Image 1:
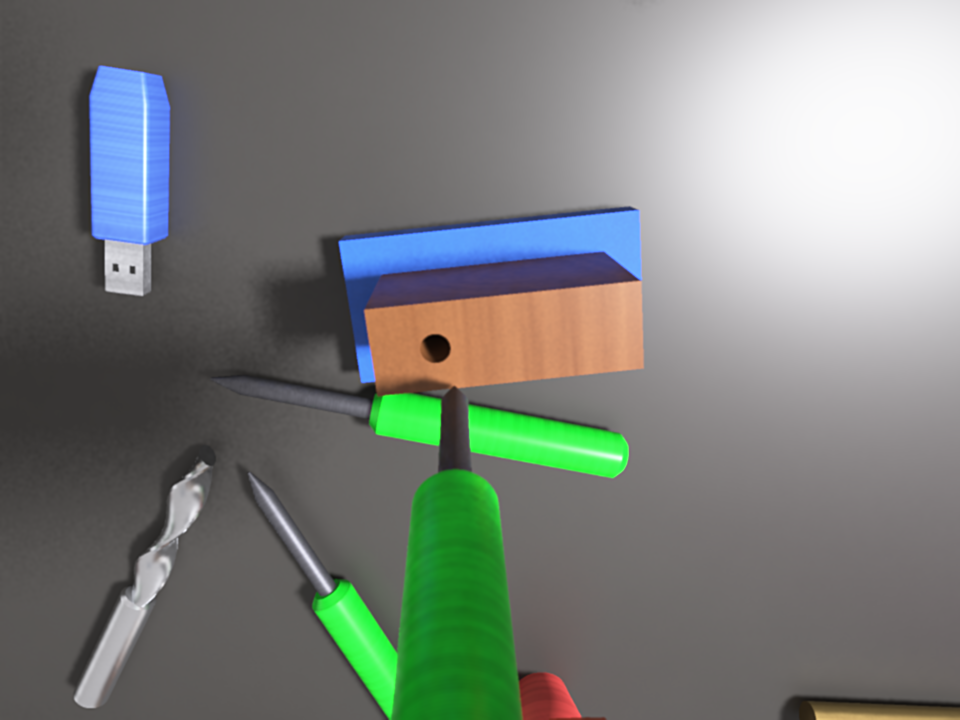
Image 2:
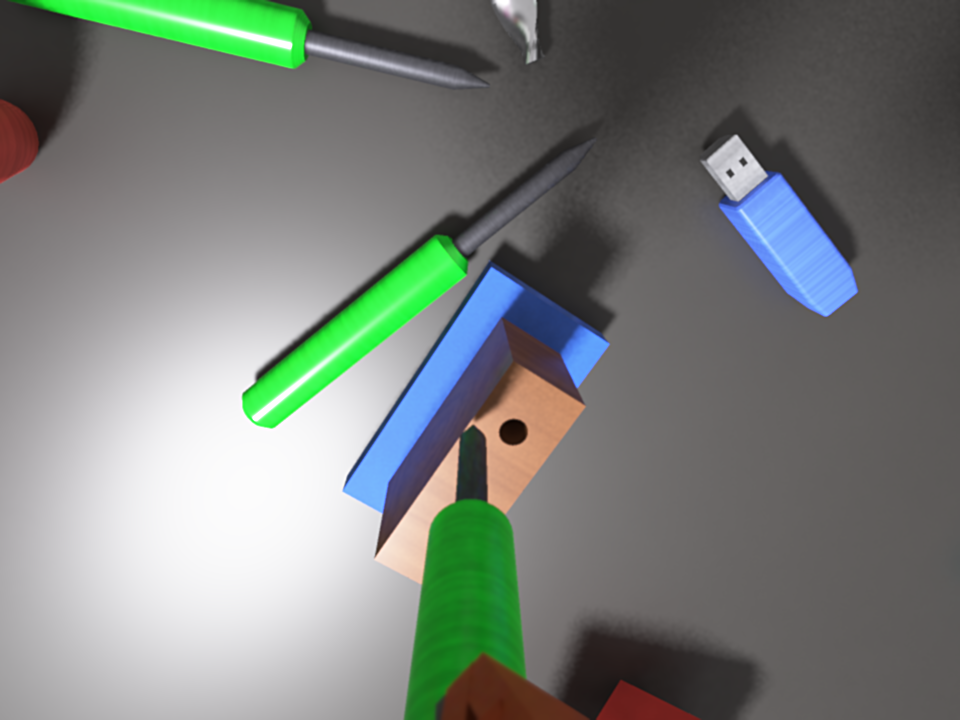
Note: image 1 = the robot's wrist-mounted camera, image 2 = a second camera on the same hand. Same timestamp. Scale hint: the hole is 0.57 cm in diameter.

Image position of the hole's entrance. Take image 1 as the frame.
(435, 348)

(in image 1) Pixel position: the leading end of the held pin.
(454, 387)

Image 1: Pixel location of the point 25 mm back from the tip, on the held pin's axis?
(454, 451)

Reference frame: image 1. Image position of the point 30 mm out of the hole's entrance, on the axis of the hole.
(430, 410)

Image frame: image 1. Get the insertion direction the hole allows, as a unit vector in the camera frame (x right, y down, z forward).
[-0.04, -0.31, 0.95]

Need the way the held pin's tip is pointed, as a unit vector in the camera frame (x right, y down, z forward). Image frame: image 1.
[-0.04, -0.35, 0.93]

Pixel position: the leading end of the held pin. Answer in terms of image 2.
(473, 426)

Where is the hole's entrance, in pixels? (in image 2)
(513, 432)

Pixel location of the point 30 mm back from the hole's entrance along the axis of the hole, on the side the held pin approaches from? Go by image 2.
(529, 512)

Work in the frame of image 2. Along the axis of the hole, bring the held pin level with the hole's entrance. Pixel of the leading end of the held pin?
(473, 423)

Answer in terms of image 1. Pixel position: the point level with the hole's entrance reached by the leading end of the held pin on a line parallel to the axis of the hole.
(454, 385)

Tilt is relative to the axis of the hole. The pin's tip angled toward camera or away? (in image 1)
toward

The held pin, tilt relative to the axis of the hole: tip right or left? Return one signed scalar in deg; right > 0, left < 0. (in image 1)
0

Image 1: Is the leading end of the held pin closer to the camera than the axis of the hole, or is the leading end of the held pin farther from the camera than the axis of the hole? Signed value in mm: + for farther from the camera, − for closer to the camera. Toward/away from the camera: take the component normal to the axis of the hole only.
+7

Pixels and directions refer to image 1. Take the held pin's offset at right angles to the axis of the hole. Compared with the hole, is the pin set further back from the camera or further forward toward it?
Further back

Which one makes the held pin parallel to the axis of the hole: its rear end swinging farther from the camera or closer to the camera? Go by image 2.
farther

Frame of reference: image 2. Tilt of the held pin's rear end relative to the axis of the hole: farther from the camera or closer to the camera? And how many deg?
2 deg closer
